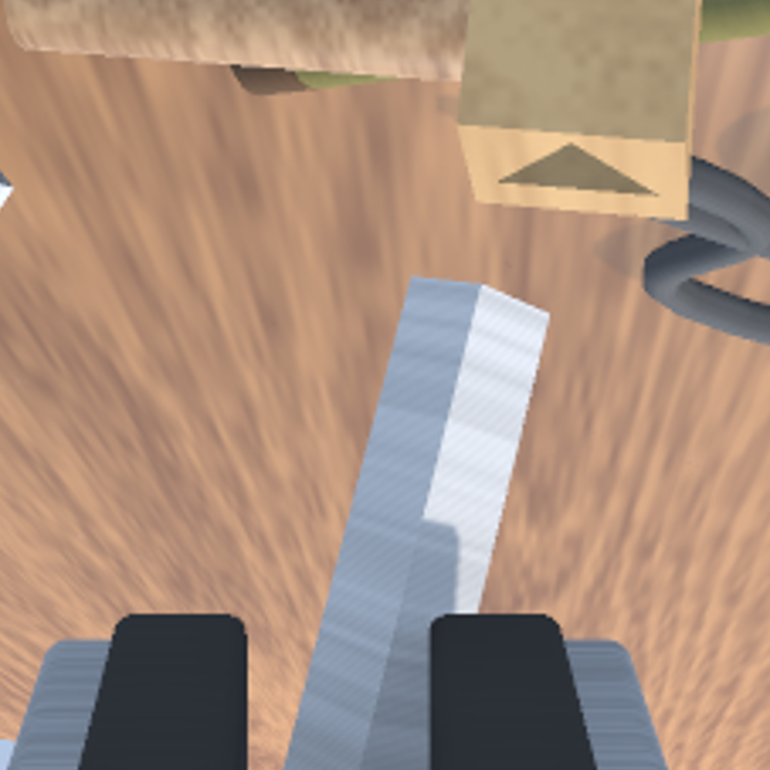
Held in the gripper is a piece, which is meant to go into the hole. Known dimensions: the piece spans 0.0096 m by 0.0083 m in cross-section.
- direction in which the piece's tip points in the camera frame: [0.26, -0.93, 0.27]
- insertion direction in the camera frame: [0.13, -0.89, 0.44]
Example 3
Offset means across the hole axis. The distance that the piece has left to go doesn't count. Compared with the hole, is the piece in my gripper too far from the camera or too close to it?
It's too close to the camera.
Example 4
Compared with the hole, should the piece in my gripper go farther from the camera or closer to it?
It should go farther from the camera.
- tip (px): (480, 291)
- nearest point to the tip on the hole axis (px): (561, 333)
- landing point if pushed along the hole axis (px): (498, 126)
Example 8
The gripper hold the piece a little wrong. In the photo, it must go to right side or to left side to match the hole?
Right side
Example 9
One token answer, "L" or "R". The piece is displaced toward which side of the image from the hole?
L
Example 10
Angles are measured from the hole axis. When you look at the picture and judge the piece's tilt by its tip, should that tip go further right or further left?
The tip should go further left.
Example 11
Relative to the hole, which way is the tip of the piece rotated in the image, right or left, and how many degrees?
Right, 8 degrees
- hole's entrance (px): (575, 174)
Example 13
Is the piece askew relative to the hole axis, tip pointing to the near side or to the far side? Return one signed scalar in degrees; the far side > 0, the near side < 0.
-10
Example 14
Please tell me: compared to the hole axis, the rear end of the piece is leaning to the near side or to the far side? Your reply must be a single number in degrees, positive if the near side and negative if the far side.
-10
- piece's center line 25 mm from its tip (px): (383, 679)
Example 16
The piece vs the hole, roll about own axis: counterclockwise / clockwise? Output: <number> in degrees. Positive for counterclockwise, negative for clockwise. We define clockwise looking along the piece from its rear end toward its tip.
-7
